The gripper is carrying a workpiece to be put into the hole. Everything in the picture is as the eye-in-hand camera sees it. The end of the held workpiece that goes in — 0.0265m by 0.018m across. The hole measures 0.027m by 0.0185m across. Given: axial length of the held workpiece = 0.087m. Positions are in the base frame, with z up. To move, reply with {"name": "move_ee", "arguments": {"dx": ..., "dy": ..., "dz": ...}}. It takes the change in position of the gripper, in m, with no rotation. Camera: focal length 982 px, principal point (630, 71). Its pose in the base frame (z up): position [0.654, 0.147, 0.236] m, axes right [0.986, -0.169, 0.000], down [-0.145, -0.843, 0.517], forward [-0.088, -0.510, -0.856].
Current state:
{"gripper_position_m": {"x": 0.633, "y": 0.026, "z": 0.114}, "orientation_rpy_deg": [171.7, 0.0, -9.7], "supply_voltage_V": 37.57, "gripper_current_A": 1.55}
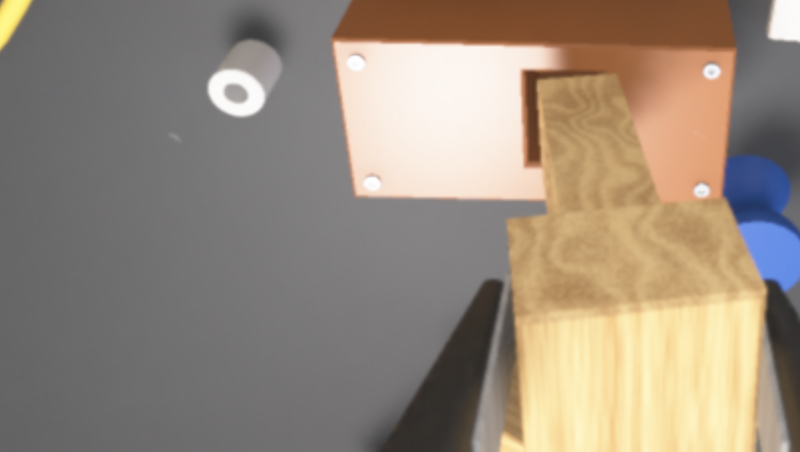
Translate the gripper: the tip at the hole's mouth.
{"name": "move_ee", "arguments": {"dx": -0.005, "dy": -0.004, "dz": -0.010}}

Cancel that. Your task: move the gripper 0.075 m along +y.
{"name": "move_ee", "arguments": {"dx": 0.000, "dy": 0.075, "dz": 0.000}}
